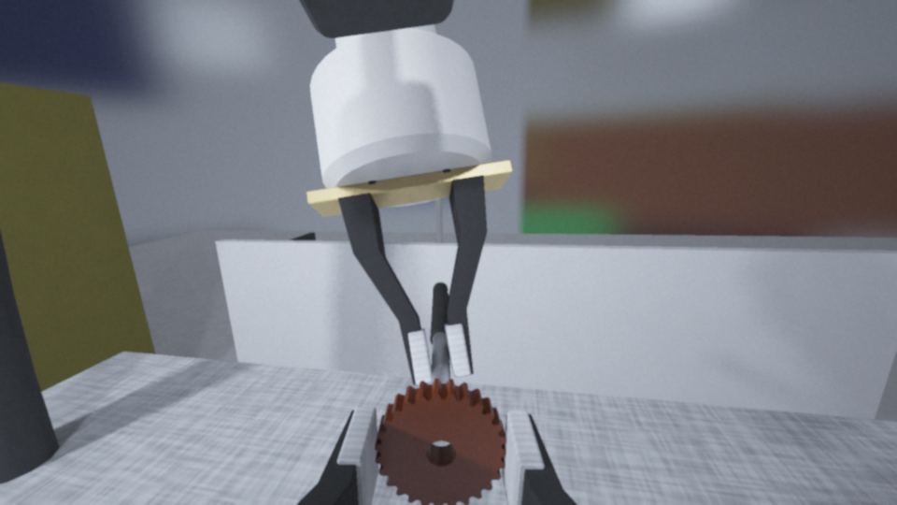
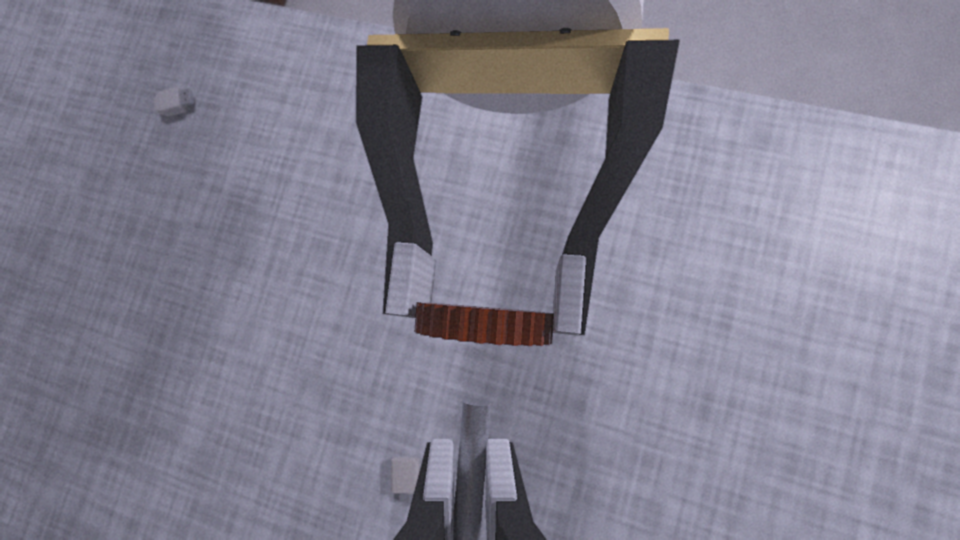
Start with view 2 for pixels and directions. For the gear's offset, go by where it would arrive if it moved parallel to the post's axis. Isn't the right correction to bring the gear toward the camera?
Yes
